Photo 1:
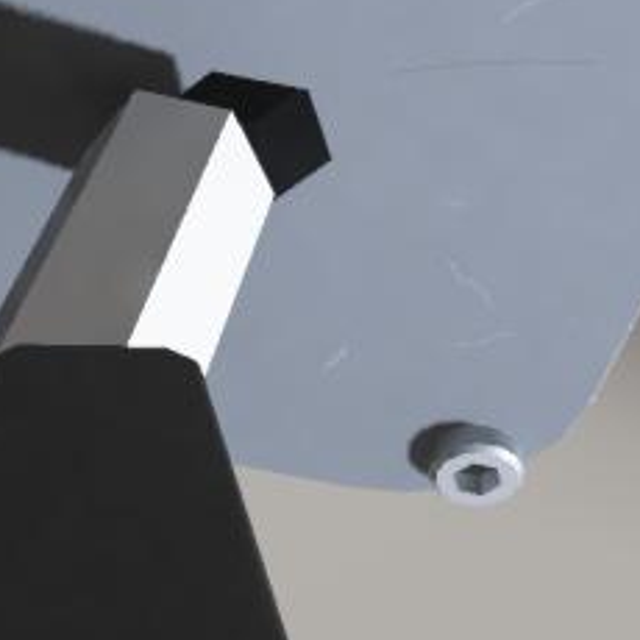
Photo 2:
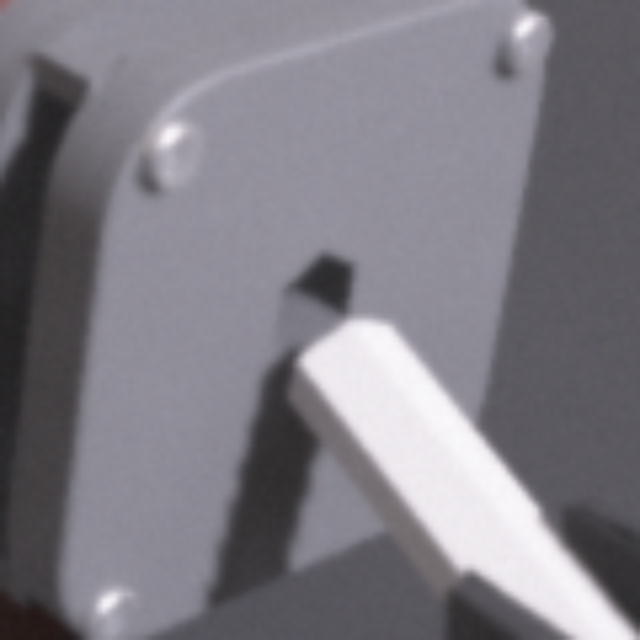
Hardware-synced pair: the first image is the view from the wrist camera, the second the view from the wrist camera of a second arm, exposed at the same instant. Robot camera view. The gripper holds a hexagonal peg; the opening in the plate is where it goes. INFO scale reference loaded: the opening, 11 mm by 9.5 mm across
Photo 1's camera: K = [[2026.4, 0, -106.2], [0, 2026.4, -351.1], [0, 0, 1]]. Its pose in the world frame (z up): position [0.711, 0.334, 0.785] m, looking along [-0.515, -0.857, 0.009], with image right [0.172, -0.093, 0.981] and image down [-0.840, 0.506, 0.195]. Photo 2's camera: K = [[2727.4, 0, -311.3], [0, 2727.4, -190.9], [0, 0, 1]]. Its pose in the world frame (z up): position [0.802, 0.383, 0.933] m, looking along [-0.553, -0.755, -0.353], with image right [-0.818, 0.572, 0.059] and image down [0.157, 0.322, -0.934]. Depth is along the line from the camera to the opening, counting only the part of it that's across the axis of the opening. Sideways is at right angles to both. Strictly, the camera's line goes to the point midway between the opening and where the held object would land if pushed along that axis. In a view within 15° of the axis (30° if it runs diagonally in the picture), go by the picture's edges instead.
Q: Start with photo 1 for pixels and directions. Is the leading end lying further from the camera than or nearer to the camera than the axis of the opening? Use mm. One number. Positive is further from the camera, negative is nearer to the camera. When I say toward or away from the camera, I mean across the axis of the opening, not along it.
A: -1.1
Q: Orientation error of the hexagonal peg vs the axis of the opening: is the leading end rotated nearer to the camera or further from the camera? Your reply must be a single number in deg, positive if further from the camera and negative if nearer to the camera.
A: 12
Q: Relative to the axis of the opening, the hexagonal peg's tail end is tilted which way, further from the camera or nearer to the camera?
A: Nearer
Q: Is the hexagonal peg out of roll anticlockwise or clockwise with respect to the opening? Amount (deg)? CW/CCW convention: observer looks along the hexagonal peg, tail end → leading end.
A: 12 deg anticlockwise
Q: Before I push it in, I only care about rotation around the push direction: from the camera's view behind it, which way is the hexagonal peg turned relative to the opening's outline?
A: Counterclockwise
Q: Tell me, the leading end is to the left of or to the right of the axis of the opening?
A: Left
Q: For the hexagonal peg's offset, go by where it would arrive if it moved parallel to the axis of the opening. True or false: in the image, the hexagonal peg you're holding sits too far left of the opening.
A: True
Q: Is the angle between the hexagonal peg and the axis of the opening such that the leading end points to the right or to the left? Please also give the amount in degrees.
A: 15 deg right
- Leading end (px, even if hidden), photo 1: [180, 167]
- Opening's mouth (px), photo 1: [238, 141]
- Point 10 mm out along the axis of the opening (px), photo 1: [248, 276]
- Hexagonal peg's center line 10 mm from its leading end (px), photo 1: [131, 272]
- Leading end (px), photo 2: [334, 356]
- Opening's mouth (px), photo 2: [314, 305]
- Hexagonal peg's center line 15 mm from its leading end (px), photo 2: [438, 490]
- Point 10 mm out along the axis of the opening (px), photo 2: [402, 359]
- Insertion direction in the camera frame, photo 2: [-0.57, -0.32, 0.75]
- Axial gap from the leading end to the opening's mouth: 3.1 mm
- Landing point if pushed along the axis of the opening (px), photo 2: [308, 340]
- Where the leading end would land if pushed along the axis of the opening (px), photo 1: [179, 128]
